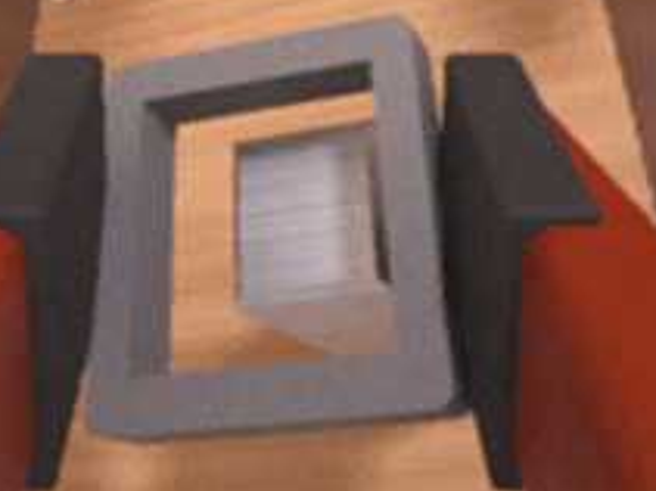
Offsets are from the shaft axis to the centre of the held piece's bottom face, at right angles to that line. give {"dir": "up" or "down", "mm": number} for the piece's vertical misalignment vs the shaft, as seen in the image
{"dir": "down", "mm": 2.8}
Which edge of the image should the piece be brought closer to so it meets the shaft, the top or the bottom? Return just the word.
top
